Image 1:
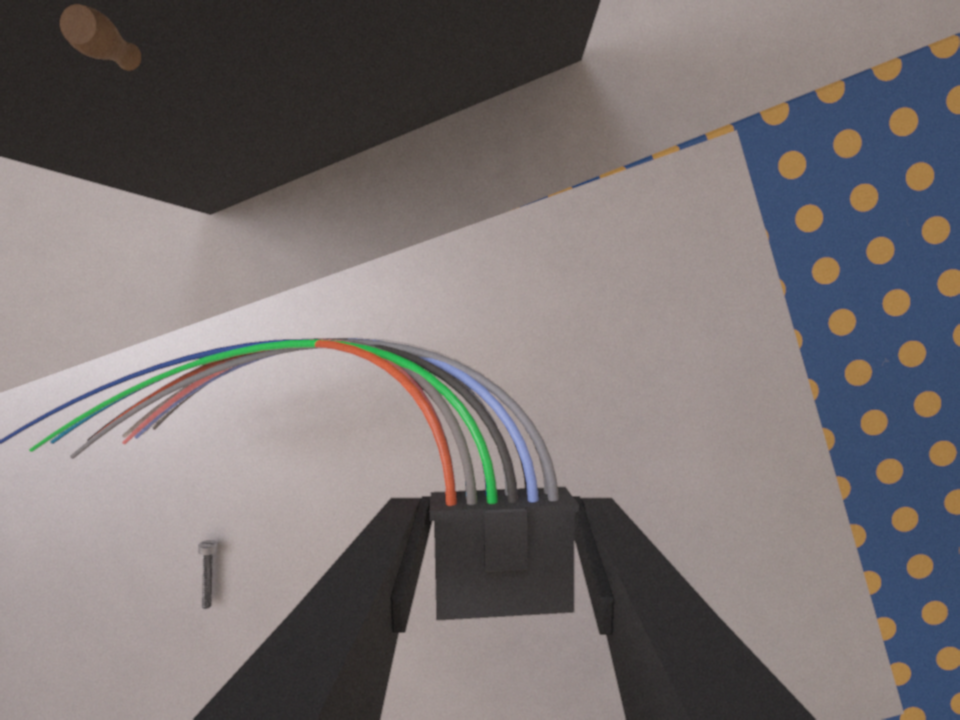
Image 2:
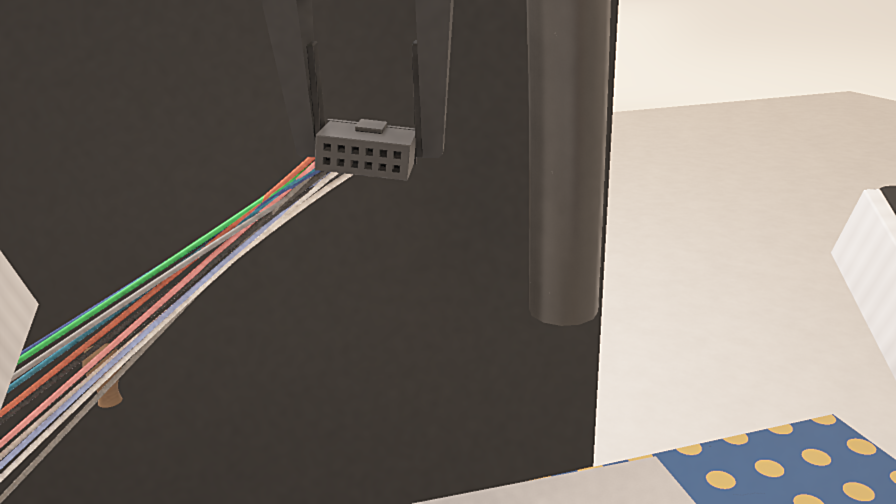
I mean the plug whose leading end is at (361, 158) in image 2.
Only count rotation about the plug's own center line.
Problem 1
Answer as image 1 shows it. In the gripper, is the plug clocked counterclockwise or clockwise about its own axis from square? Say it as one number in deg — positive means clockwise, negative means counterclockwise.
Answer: -6
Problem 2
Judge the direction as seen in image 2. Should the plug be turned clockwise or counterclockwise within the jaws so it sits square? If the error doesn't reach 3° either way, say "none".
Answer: counterclockwise
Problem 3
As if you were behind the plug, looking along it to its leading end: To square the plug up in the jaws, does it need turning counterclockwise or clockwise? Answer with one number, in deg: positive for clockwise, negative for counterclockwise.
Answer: 6
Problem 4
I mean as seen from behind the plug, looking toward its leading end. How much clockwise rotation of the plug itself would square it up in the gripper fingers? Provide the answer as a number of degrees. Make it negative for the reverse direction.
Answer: 6
